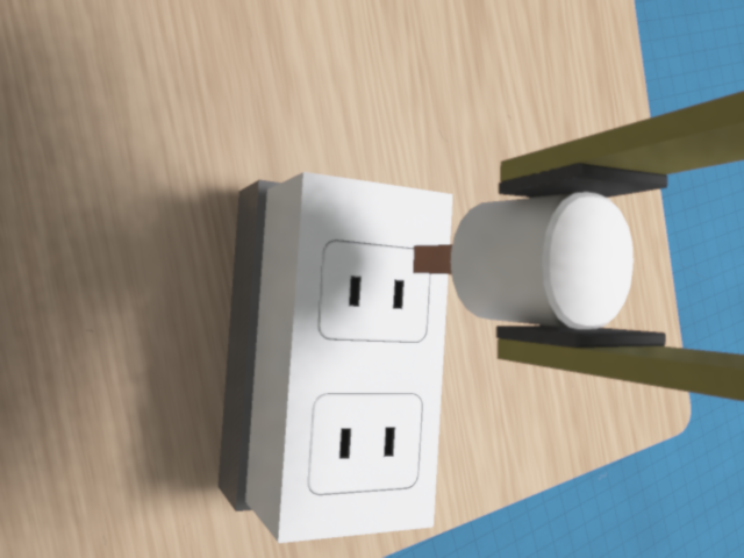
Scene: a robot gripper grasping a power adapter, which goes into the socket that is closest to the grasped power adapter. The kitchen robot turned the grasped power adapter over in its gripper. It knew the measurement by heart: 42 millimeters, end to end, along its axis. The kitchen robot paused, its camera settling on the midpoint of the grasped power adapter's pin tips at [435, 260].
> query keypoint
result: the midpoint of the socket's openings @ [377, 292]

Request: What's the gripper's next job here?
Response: Tilt the power adapter's tail end 2.3° up in the image and 10.7° toward the camera, pivoting on its tip. Turn it 2.7° clockwise, as seen from its tail end. Move the power adapter 8 mm down in the image and 3 mm toward the camera. Then guide it straight in.
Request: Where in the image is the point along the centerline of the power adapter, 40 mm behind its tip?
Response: [586, 261]
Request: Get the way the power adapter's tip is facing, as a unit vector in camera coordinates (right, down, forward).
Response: [-0.58, -0.03, 0.81]
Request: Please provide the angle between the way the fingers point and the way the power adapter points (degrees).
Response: 10.9°
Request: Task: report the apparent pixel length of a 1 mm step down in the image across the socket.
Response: 3.8
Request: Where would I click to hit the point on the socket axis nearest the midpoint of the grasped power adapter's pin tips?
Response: [425, 294]
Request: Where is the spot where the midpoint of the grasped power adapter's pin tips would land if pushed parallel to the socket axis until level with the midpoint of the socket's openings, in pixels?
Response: [386, 264]
